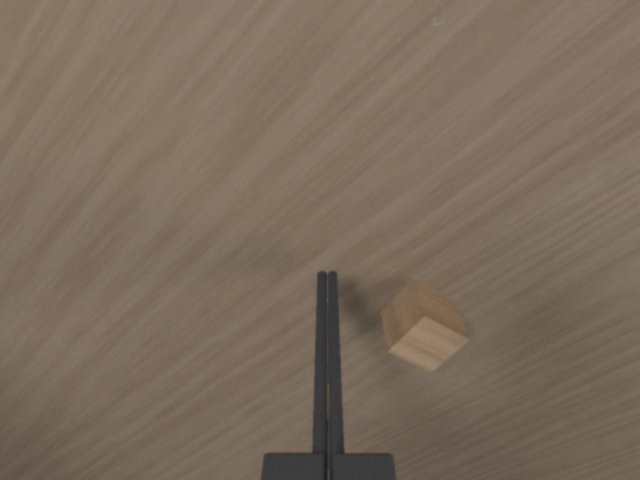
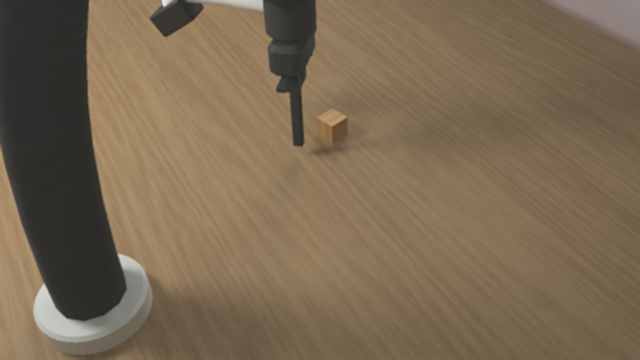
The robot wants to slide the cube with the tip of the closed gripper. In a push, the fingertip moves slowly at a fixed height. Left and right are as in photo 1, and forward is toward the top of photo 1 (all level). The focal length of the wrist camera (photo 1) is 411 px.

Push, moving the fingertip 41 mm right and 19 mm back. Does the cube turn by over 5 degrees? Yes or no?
Yes

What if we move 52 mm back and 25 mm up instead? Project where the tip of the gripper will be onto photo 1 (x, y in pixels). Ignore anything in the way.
(326, 420)

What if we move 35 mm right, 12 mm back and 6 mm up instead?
(415, 315)

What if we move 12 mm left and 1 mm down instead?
(296, 280)

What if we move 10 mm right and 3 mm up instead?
(354, 286)

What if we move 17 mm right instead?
(370, 282)

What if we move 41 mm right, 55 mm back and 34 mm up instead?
(430, 446)
